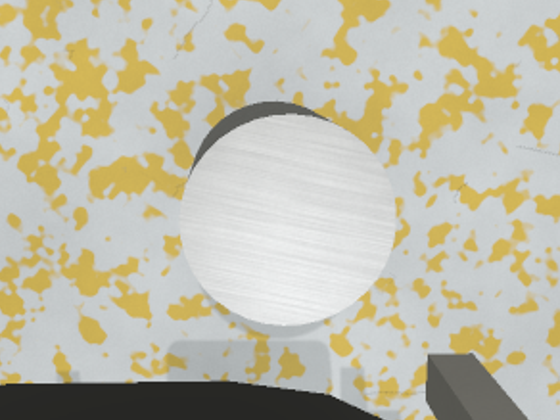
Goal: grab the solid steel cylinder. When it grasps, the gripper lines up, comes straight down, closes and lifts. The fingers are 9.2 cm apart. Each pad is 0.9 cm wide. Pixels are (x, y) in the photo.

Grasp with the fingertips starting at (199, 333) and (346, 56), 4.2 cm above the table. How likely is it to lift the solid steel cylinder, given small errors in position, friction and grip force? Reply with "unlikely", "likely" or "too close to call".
likely
